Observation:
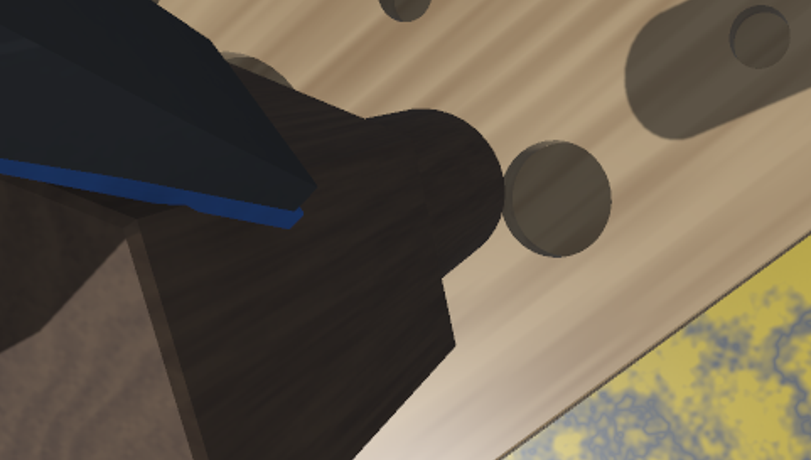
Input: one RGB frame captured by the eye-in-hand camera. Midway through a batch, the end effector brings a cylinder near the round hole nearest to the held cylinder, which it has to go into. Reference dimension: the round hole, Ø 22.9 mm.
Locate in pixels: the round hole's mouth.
(555, 199)
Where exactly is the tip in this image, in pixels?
(431, 186)
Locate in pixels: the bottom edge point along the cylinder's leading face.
(433, 251)
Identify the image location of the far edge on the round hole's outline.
(500, 196)
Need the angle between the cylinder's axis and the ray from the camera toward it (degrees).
17.6
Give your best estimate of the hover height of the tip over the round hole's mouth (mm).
51.6
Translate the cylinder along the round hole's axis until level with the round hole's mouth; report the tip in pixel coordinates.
(539, 192)
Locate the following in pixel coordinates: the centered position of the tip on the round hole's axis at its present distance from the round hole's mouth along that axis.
(452, 195)
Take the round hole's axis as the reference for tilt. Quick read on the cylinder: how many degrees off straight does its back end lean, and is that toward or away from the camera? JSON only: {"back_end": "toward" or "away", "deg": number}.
{"back_end": "toward", "deg": 8.0}
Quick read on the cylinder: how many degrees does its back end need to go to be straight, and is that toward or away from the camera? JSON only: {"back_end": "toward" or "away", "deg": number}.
{"back_end": "away", "deg": 8.0}
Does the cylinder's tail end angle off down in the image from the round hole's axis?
Yes
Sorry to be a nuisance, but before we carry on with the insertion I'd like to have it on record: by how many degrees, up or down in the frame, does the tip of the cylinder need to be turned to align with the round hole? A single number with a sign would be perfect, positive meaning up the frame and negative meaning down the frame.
-8.4°
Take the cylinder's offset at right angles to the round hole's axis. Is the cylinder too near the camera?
No
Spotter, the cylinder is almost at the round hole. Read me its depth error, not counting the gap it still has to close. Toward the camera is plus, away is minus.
-3.3 mm
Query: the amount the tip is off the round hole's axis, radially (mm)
3.5
